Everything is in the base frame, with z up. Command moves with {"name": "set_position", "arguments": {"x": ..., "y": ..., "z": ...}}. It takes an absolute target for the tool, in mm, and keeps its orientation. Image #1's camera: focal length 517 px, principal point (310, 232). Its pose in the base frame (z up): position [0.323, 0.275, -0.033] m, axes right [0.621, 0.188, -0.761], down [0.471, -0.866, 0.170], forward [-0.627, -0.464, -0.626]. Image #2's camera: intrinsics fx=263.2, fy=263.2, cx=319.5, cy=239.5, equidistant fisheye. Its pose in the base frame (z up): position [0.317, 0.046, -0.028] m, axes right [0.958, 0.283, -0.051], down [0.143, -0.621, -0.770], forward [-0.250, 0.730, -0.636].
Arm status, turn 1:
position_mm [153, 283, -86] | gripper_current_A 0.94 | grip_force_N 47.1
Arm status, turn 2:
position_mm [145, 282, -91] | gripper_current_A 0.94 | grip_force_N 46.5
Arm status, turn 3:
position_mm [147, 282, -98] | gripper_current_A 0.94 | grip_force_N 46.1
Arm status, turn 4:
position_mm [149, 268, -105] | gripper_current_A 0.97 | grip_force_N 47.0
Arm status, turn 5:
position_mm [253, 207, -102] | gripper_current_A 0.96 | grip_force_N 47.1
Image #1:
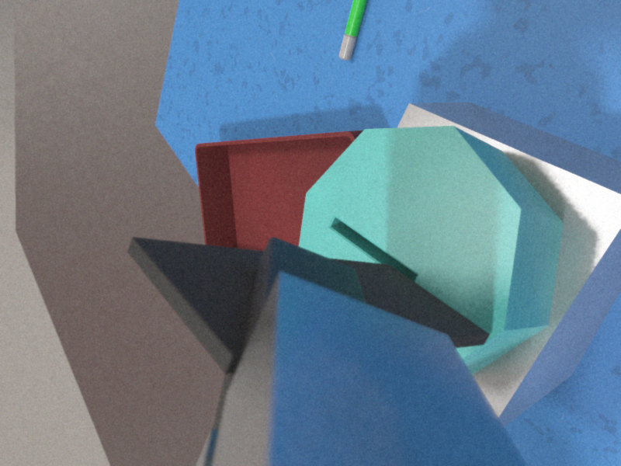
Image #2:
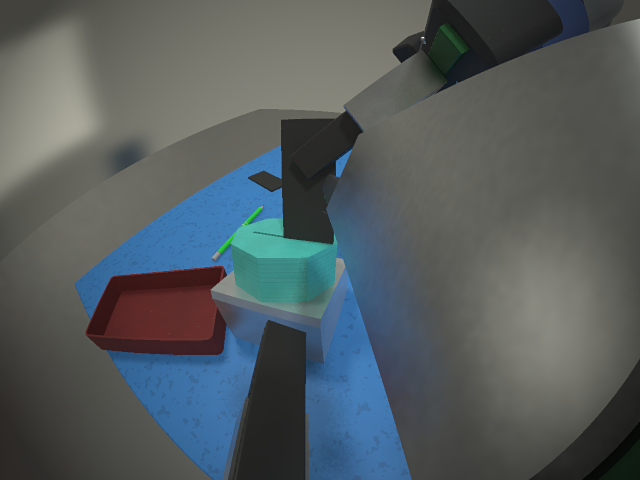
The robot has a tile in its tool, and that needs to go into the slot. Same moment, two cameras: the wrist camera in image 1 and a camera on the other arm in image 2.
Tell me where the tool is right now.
[253, 207, -102]
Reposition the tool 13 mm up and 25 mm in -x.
{"name": "set_position", "arguments": {"x": 228, "y": 207, "z": -89}}
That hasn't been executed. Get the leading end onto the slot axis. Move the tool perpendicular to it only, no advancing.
{"name": "set_position", "arguments": {"x": 224, "y": 209, "z": -102}}
